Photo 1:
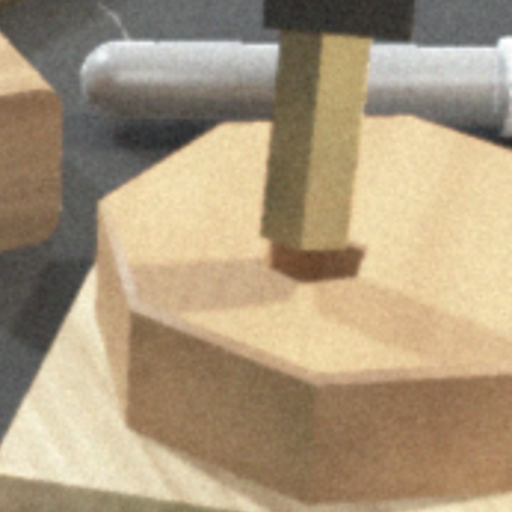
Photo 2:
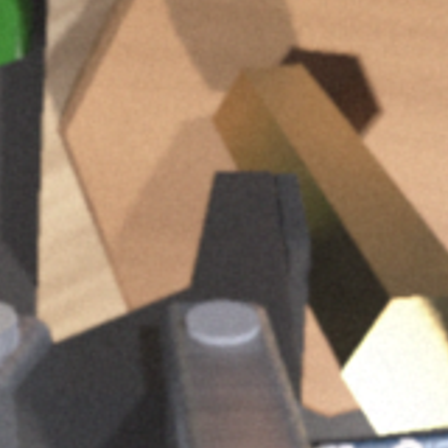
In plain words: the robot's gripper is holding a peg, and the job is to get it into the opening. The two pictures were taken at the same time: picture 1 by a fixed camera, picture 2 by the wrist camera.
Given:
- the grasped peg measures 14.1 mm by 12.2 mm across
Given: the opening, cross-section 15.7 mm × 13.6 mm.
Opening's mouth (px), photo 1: (313, 254)
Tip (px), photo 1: (305, 234)
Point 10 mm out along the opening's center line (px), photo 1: (317, 192)
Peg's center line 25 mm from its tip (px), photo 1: (323, 60)
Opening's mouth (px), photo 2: (317, 105)
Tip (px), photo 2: (270, 115)
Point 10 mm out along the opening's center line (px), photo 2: (325, 134)
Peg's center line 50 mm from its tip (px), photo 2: (416, 344)
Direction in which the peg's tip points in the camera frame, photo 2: [-0.18, -0.51, 0.84]
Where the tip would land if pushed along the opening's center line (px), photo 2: (267, 97)
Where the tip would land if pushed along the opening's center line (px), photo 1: (302, 275)

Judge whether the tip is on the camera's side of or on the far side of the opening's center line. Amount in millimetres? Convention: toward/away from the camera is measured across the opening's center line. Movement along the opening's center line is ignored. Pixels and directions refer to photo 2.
Camera's side, 2.4 mm

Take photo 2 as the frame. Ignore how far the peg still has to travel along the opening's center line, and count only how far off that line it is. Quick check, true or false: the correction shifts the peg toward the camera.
False

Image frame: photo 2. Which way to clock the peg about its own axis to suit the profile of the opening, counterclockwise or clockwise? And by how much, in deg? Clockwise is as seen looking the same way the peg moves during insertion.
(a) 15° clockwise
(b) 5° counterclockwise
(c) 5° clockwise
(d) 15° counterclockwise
c

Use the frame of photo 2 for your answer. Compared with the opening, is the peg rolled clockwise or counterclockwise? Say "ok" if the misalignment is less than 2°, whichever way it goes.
Counterclockwise

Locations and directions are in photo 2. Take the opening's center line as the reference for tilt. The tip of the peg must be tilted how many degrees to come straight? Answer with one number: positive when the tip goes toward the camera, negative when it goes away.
-4°

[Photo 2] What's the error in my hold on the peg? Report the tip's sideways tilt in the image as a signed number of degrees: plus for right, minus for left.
-10°

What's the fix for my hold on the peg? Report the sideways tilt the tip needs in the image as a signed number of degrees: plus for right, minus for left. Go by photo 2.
10°

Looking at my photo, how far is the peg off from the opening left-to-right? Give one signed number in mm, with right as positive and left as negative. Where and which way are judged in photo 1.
-1.4 mm

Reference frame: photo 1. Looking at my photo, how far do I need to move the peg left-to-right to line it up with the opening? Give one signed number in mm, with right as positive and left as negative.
+1.4 mm
